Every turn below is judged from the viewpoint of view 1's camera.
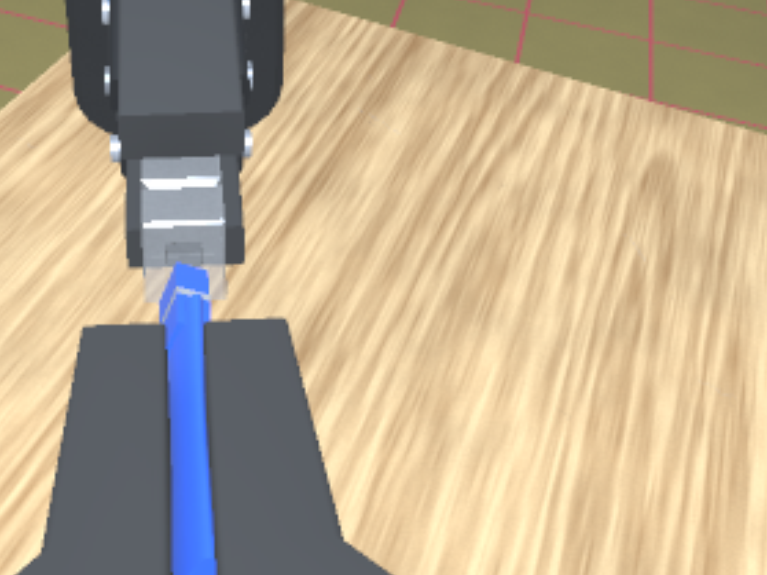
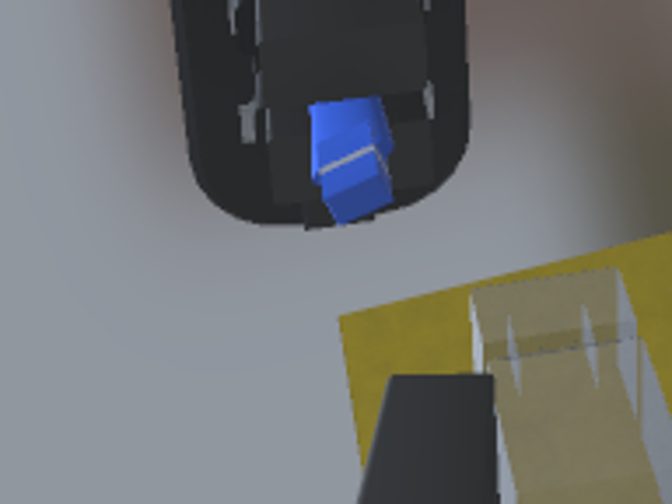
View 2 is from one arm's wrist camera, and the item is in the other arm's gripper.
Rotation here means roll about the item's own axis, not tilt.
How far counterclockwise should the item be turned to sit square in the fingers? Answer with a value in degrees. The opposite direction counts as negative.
21
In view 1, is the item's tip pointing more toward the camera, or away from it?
away
